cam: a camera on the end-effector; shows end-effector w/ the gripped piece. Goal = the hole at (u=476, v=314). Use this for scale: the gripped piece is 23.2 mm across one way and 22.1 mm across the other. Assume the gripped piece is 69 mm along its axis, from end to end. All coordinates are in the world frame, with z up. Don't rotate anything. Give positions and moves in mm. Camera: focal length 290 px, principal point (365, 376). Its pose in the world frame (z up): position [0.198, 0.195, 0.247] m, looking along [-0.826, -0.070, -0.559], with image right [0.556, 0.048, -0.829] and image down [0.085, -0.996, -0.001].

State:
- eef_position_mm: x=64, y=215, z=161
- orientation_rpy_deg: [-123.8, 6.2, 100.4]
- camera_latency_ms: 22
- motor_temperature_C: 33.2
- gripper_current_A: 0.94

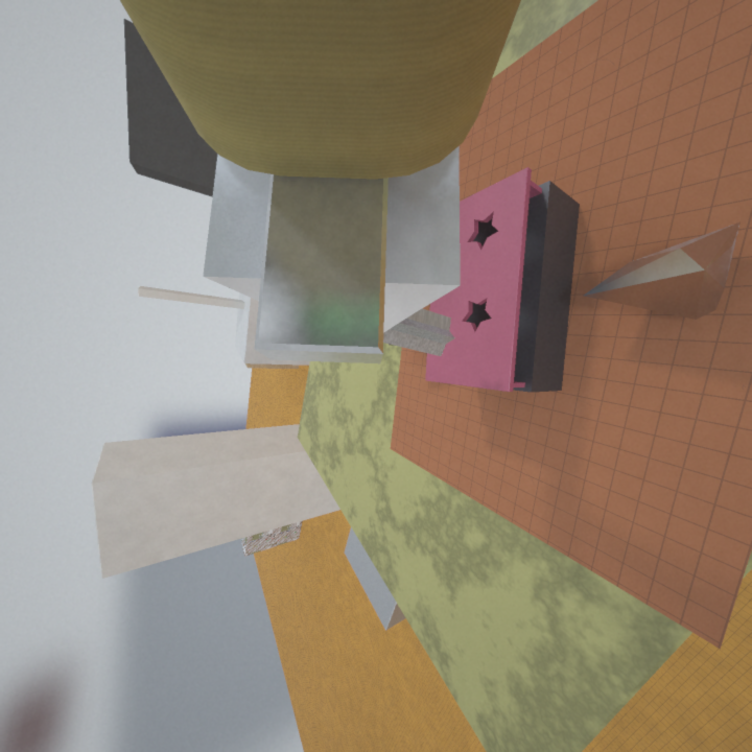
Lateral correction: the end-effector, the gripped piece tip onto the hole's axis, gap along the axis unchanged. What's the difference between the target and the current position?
x=-7, y=19, z=0
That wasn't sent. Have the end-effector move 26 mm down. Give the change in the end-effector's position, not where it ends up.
x=0, y=0, z=-26
